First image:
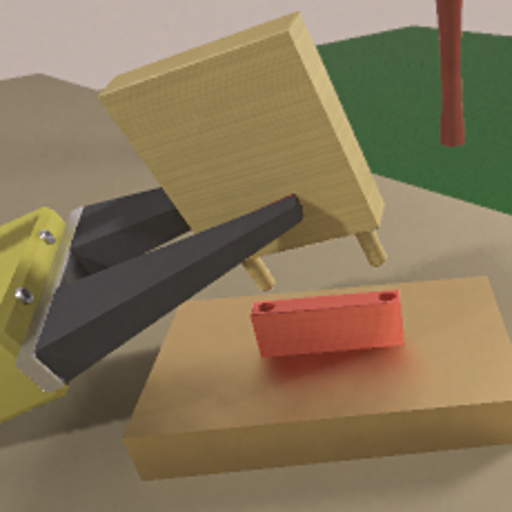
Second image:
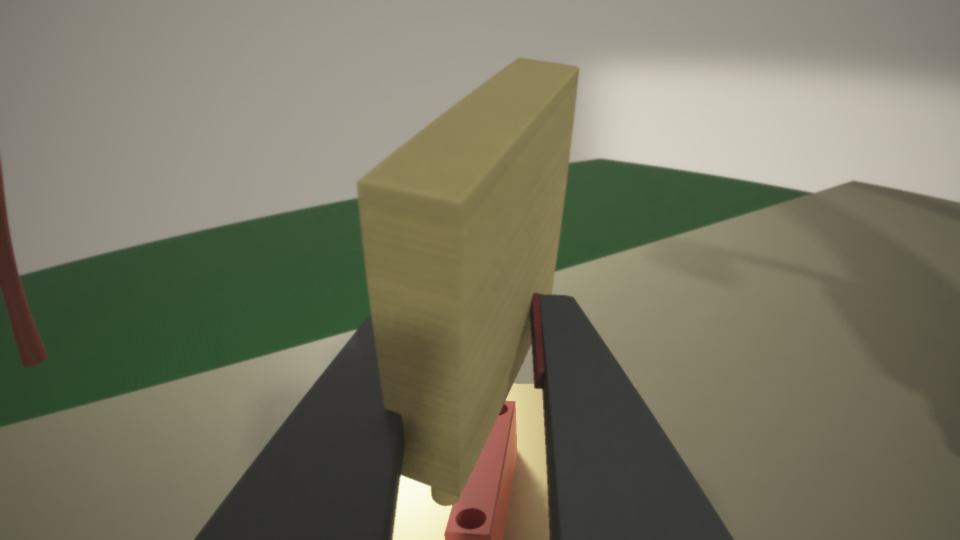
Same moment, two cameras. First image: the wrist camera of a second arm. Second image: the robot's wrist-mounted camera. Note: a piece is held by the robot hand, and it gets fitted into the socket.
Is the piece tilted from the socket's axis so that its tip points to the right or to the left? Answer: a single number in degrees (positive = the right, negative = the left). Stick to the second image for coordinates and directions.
-4
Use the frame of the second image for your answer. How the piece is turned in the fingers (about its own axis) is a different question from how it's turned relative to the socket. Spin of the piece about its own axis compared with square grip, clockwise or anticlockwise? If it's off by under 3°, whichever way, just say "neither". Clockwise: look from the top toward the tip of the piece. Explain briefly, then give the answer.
Across its tip, its midline runs from [470, 417] to [494, 425]
Square in the fingers, that would run from [469, 421] to [495, 422]
So it's rolled about 20° clockwise
Final answer: clockwise
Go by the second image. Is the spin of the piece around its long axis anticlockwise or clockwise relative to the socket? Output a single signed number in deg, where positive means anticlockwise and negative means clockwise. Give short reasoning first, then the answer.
Across its tip, its midline runs from [470, 417] to [494, 425]
Matched to the socket, that would run from [469, 419] to [495, 423]
So it's rolled about 13° clockwise
Final answer: -13
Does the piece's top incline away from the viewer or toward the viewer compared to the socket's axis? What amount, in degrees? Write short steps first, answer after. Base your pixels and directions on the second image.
If it were straight, the piece would be seen about 55° from end-on
It's seen about 37° from end-on
Its top leans 55 - 37 = 18° toward the viewer, so its tip points away from the viewer
Final answer: toward, 18°
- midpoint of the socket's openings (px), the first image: [326, 301]
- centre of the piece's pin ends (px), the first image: [321, 274]
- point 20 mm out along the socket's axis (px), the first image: [317, 248]
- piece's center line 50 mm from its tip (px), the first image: [244, 139]
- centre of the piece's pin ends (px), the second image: [482, 421]
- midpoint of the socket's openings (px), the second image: [485, 457]
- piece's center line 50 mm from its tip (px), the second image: [492, 239]
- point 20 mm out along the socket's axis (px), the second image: [480, 387]
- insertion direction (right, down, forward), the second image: [0.06, 0.94, 0.32]
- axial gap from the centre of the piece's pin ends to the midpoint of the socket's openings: 10.6 mm
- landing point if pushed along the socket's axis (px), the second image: [485, 457]
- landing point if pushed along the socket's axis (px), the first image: [326, 301]
